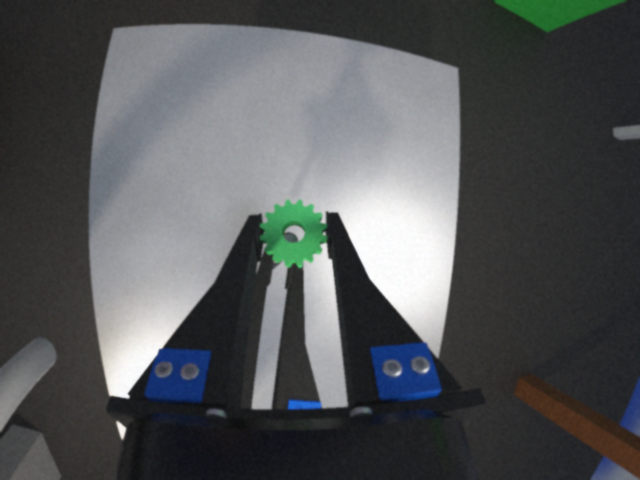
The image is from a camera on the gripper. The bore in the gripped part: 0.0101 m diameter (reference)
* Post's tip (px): [289, 241]
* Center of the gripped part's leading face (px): [294, 235]
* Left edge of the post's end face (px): [282, 240]
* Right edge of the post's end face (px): [296, 241]
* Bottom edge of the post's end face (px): [289, 248]
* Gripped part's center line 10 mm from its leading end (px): [293, 232]
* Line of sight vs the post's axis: 12.4 degrees
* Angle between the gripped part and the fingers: 45.5 degrees

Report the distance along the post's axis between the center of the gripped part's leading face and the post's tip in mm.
Can't tell exactly when looking along the axis: about 0 to 16 mm. A side view would help.
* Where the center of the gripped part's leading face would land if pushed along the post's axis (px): [293, 237]
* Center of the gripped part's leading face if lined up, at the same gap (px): [290, 239]

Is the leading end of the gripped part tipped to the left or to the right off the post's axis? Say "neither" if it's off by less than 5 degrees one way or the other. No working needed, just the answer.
Right

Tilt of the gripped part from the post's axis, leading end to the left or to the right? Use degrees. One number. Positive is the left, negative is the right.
-11.3

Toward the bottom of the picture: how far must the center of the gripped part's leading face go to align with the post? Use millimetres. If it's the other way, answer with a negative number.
+2.0
